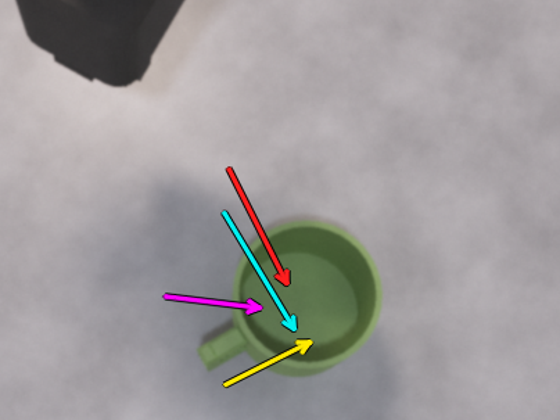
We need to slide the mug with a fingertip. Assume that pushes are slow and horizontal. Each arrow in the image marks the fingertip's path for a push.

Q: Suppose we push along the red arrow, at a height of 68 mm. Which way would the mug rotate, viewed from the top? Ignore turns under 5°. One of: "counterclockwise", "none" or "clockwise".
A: none
